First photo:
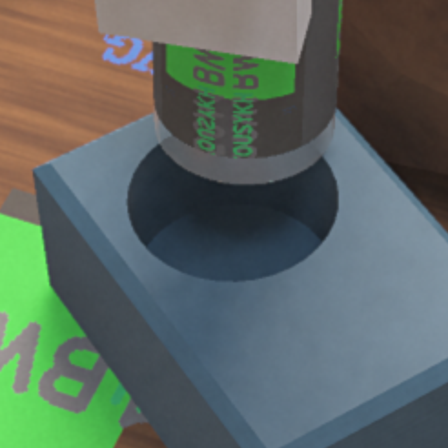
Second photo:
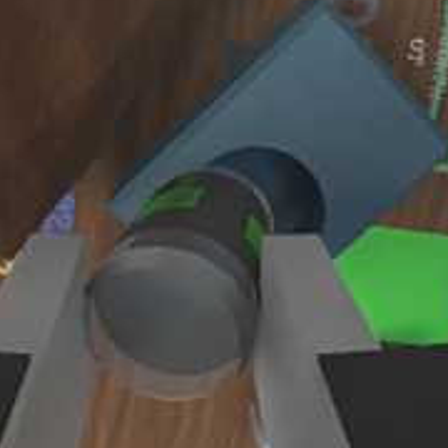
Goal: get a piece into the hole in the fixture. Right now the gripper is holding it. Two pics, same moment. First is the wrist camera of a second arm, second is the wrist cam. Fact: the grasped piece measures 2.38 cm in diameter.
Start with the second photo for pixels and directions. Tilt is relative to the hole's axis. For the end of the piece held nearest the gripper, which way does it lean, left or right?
left
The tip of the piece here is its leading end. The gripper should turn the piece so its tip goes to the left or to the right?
So the tip goes to the left.
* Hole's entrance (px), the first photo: x=232, y=198
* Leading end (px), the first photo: x=244, y=134
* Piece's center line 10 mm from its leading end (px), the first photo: x=245, y=76
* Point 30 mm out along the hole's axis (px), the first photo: x=227, y=36
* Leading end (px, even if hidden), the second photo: x=210, y=222
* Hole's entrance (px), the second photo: x=254, y=215
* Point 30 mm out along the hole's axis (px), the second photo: x=264, y=284
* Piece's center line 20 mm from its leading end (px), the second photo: x=192, y=266
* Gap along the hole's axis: 3.1 mm
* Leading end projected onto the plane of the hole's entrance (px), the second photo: x=211, y=216
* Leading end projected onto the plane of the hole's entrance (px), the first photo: x=244, y=150
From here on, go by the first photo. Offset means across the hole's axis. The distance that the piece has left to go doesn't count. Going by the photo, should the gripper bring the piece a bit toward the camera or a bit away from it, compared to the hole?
A bit toward the camera, 8.3 mm.
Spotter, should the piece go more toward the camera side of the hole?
Yes
